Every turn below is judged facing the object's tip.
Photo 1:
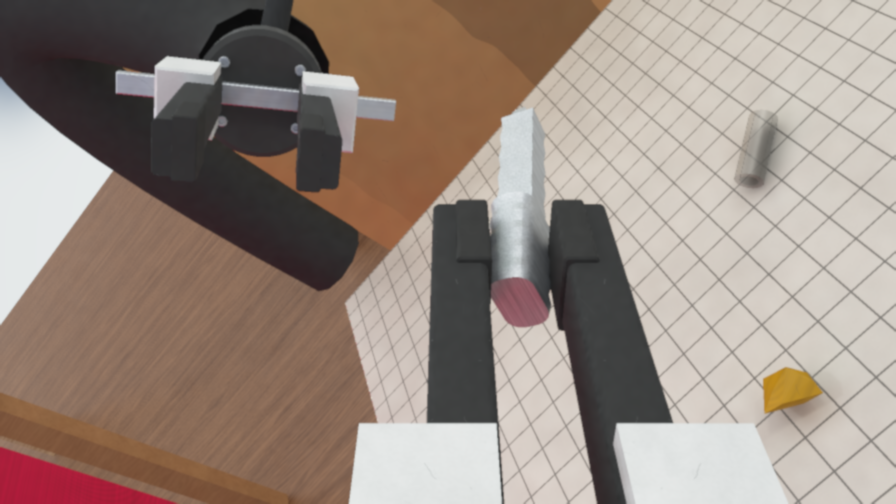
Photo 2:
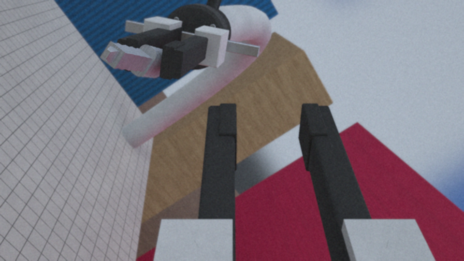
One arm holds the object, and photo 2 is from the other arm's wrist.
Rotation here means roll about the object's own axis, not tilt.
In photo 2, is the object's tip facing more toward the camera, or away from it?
Toward

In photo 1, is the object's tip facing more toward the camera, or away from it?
Away

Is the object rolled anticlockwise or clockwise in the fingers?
Clockwise
